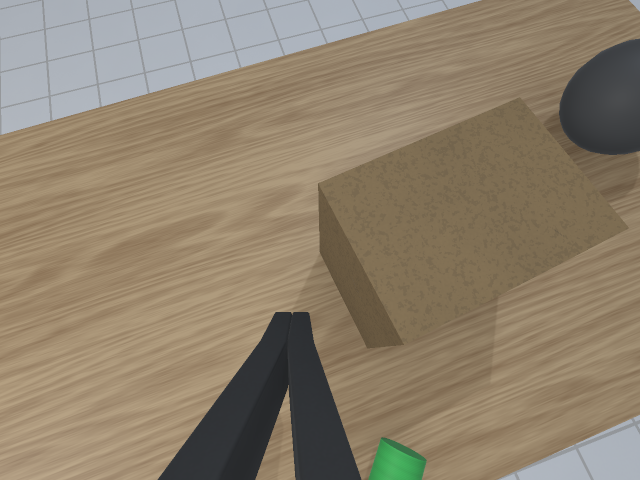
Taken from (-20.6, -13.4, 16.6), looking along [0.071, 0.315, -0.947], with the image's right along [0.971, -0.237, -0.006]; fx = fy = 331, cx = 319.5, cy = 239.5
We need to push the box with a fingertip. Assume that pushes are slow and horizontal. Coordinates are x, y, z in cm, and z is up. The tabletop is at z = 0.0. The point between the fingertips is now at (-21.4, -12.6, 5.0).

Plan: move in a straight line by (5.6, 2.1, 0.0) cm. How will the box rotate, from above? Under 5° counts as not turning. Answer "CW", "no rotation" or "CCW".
no rotation

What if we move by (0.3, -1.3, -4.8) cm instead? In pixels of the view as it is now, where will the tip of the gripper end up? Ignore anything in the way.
(313, 367)

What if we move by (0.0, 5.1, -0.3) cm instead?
(265, 203)

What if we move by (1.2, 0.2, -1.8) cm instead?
(324, 324)
